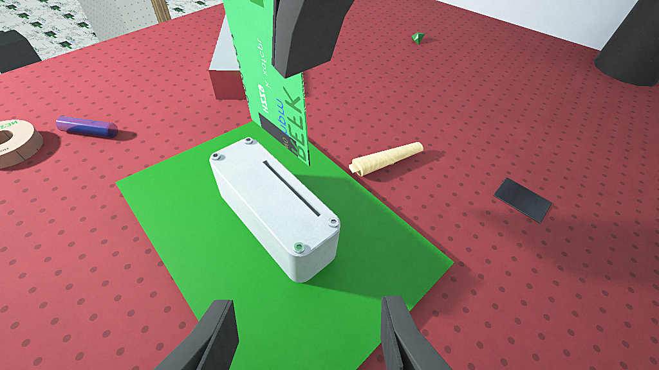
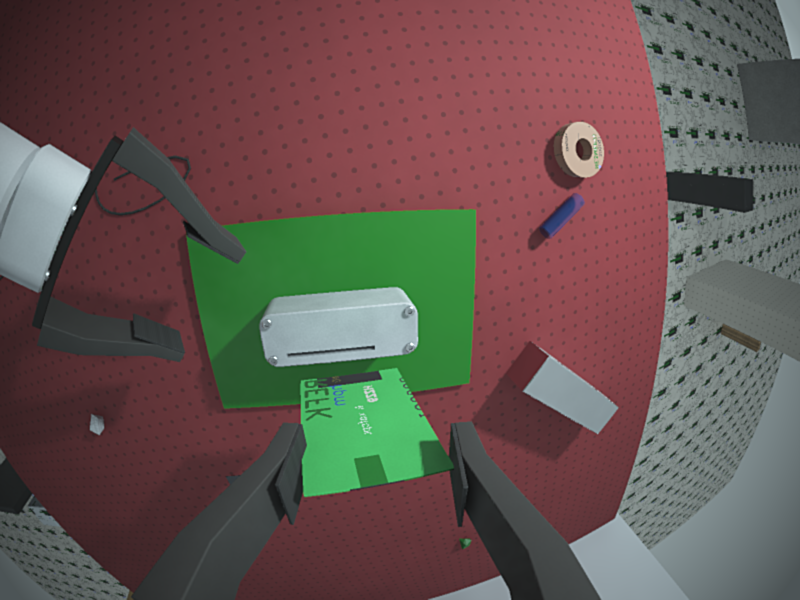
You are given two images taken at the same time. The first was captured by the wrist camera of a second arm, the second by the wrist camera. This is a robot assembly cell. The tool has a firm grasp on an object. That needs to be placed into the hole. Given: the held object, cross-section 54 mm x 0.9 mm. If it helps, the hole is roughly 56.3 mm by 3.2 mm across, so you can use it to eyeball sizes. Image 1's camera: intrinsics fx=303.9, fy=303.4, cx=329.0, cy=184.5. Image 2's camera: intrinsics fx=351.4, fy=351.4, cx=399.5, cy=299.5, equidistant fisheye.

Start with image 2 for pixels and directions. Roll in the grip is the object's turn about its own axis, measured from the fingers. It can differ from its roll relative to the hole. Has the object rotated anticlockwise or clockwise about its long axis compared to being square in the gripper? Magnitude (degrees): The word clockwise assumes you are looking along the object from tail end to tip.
0°
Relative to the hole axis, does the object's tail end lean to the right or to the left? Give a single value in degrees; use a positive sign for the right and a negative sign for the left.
3
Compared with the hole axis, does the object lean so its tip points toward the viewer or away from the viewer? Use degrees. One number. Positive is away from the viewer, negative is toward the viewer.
2
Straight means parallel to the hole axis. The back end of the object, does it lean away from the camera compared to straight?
No
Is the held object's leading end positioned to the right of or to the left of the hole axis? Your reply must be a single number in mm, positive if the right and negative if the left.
10
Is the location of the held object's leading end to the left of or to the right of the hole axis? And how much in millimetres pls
right, 10 mm
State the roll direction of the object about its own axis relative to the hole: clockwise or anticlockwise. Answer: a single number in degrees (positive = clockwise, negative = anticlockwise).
0
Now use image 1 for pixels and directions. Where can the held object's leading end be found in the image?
(278, 140)
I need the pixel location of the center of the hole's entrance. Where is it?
(290, 186)
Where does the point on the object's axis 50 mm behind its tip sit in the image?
(263, 52)
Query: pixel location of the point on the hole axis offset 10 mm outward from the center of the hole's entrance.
(289, 175)
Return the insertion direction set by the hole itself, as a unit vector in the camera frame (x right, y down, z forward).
[-0.06, 0.64, 0.76]
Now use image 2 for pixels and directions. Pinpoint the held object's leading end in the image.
(349, 375)
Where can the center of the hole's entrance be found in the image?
(330, 351)
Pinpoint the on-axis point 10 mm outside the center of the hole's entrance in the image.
(330, 359)
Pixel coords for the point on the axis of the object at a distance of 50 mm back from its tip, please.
(364, 427)
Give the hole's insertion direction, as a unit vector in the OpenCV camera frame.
[-0.19, -0.30, 0.93]
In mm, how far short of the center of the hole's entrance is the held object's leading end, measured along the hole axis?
30 mm
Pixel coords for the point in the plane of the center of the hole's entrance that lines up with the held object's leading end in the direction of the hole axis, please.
(346, 351)
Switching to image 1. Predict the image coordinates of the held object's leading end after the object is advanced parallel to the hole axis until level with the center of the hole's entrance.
(281, 176)
